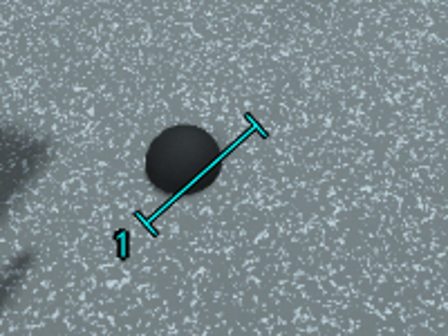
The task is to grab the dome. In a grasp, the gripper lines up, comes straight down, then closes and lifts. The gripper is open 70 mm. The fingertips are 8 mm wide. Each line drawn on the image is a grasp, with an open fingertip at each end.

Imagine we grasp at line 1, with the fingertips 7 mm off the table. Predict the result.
It slips out as the fingers close.
